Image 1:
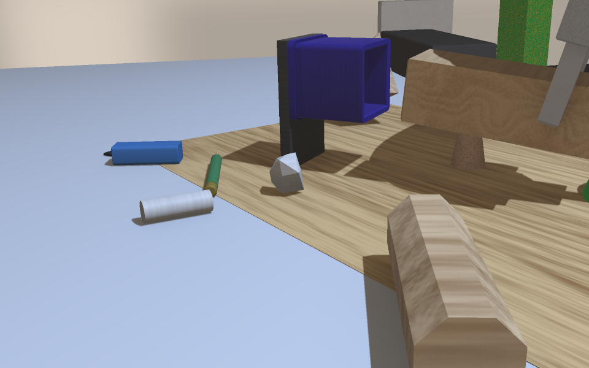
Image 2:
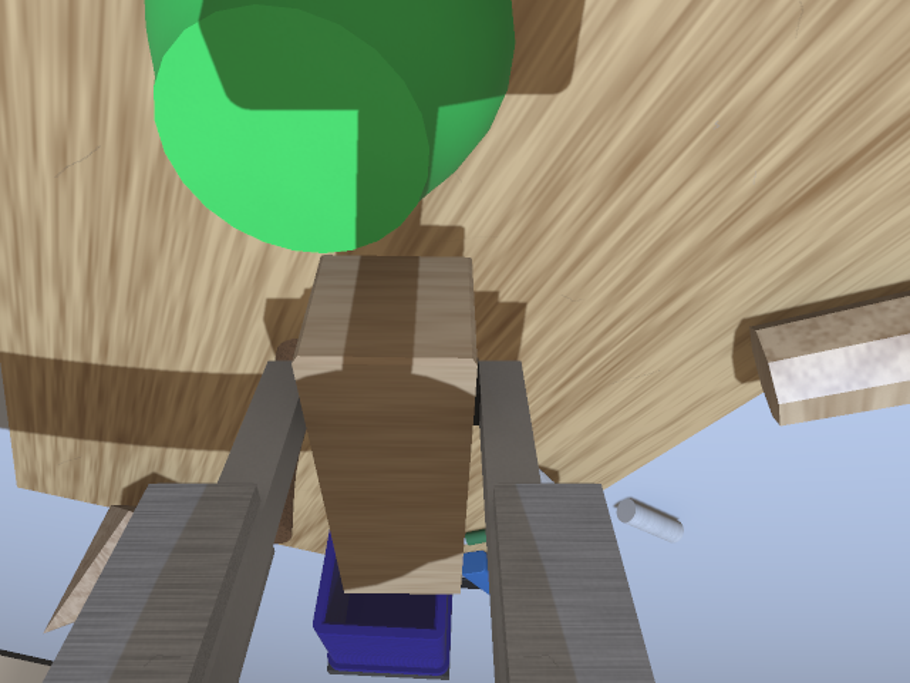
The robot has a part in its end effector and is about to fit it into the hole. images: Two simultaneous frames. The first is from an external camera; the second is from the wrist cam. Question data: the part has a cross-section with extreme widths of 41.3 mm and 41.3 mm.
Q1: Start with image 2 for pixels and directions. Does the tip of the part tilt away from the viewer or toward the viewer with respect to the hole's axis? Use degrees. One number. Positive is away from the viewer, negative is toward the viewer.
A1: -6.1

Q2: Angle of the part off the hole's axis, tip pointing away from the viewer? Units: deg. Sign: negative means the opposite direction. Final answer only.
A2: -6.1

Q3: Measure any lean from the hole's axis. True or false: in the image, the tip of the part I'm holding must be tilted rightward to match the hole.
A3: True

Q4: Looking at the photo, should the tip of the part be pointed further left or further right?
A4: It should be pointed further right.

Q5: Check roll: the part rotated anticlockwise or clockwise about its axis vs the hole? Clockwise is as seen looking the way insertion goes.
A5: Anticlockwise

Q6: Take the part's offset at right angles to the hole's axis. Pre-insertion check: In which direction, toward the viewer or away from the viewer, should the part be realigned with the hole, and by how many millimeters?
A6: Away from the viewer, 3.0 mm

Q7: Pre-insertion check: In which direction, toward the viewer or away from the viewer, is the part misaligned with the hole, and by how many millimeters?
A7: Toward the viewer, 3.0 mm

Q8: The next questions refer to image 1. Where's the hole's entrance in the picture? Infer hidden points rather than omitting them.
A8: (377, 79)

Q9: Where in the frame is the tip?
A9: (414, 83)

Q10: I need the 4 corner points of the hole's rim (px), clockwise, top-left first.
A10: (365, 51), (388, 44), (387, 104), (364, 116)

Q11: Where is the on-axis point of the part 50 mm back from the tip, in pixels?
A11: (488, 97)

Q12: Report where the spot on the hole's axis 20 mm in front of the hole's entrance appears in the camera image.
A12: (404, 81)

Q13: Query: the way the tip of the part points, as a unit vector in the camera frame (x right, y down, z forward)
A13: [-0.87, -0.24, 0.43]

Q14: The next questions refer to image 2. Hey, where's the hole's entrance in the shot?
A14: (385, 568)

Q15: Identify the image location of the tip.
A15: (405, 541)

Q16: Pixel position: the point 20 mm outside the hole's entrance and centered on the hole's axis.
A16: (381, 550)

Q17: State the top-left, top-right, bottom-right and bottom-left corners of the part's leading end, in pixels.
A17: (360, 496), (455, 497), (456, 592), (348, 591)

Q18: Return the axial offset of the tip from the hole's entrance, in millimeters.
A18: 30.8 mm

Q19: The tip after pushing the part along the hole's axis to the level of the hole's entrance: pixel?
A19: (409, 569)

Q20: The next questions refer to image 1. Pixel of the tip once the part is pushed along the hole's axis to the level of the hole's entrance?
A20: (371, 81)

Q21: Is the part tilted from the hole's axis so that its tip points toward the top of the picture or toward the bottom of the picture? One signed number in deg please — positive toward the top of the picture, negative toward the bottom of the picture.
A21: 6.6

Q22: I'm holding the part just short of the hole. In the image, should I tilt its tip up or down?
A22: Down
